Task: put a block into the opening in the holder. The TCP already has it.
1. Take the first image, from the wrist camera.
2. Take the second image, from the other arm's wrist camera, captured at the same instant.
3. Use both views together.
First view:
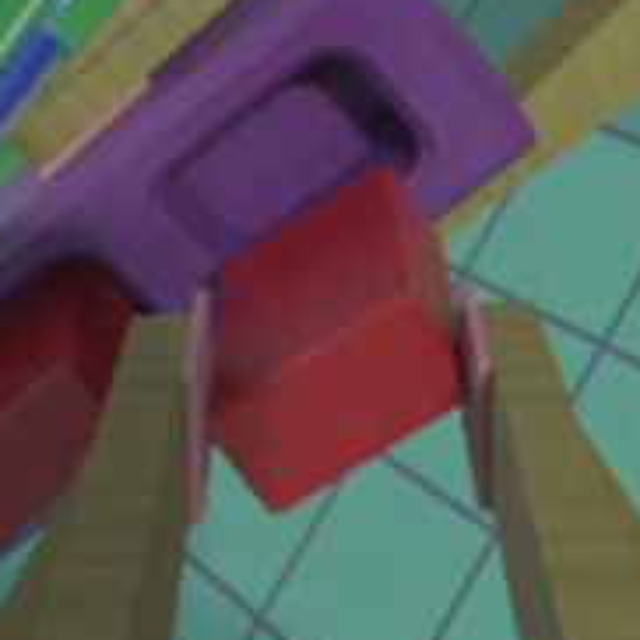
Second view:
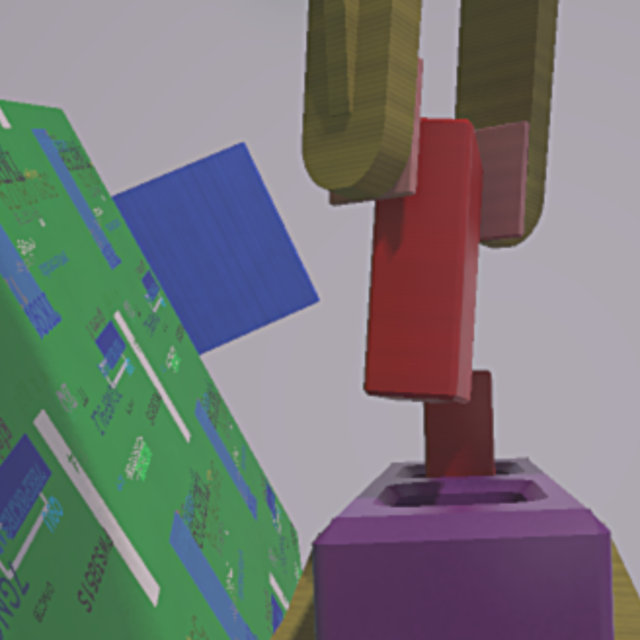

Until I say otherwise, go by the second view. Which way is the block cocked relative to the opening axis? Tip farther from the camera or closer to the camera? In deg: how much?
1° closer
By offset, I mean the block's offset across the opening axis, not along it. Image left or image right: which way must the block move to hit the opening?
Image right
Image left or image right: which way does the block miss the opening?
Image left
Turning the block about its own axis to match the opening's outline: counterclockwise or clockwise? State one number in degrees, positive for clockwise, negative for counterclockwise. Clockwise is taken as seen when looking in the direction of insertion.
-6
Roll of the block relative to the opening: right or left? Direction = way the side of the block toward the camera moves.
Left
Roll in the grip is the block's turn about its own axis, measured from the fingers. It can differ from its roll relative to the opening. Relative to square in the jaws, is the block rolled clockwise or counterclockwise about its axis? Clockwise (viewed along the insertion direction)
Counterclockwise
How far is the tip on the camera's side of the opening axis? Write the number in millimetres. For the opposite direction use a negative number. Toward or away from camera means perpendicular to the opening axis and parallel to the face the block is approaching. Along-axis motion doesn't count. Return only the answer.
0
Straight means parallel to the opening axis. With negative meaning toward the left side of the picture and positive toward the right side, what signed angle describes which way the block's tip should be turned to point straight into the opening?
+5°
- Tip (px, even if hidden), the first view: [333, 254]
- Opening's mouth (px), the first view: [293, 180]
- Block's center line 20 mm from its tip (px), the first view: [336, 343]
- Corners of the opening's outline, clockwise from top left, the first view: [145, 198], [337, 45], [437, 162], [250, 307]
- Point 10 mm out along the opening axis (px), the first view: [299, 219]
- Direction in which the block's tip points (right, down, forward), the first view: [-0.07, -0.26, 0.96]
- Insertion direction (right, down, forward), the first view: [-0.14, -0.31, 0.94]
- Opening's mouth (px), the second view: [460, 491]
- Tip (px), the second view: [420, 400]
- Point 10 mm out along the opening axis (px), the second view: [458, 410]
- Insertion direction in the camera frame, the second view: [0.03, 1.00, 0.01]
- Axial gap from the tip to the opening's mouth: 11 mm
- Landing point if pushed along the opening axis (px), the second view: [423, 492]
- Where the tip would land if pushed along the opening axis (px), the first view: [324, 208]
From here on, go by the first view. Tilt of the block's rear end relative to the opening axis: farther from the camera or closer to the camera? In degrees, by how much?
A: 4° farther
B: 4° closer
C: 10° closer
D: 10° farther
B
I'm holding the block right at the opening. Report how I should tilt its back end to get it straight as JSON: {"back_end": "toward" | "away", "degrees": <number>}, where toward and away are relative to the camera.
{"back_end": "away", "degrees": 4}
